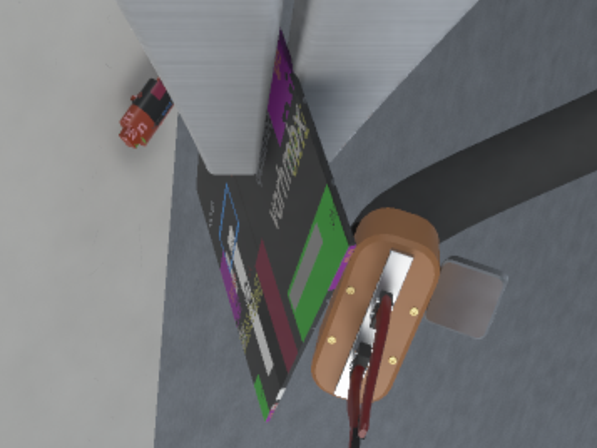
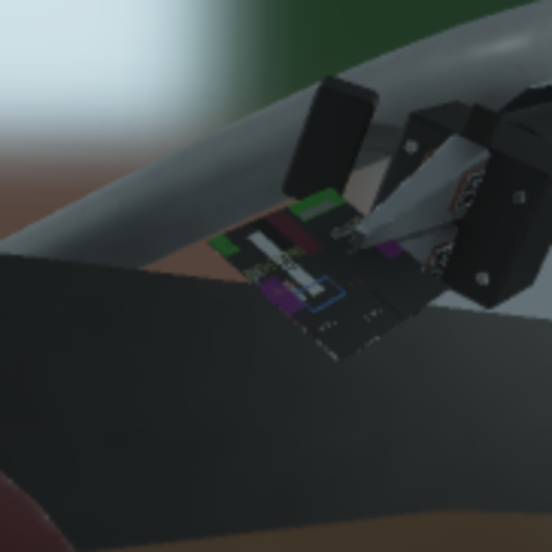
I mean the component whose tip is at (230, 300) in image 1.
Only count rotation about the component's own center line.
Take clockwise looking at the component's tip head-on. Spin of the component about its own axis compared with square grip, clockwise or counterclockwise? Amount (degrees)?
clockwise, 15°
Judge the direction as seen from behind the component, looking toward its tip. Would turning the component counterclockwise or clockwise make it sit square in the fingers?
clockwise
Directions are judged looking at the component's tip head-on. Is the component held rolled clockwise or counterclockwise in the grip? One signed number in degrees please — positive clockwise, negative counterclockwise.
15
